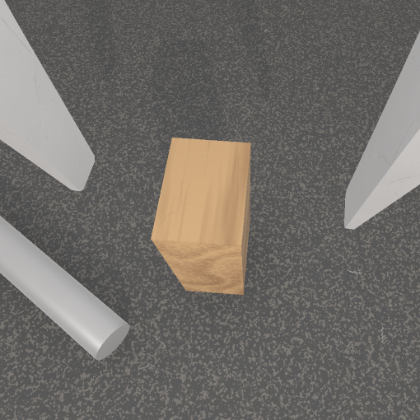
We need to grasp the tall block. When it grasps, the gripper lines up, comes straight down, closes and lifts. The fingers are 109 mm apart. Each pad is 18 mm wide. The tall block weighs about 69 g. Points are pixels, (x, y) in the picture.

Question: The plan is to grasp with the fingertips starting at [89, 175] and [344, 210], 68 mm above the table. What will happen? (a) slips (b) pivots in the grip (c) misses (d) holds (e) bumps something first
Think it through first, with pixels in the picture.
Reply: Way in: clear.
The fingers overlap it by 13 mm from their tips.
Width at the pads: 32 mm
Once gripped, the pads press on it head-on.
Weight: about 69 g
Center of mass: [213, 228], 5 mm horizontally from the middle of where it's gripped
The pads can hold that.
Answer: d
